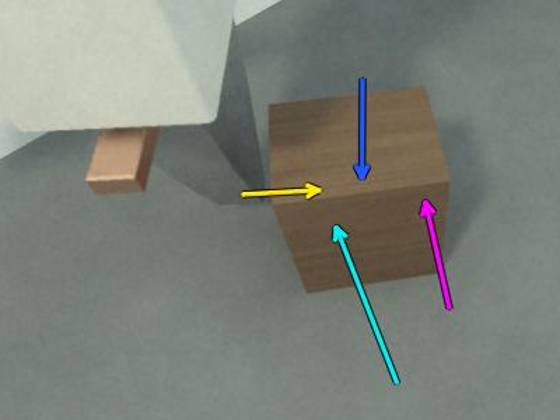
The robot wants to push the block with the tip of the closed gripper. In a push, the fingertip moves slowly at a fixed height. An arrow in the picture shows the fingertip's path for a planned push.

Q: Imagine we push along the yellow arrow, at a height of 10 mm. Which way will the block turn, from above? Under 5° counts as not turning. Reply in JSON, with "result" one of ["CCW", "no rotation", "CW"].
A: {"result": "CW"}
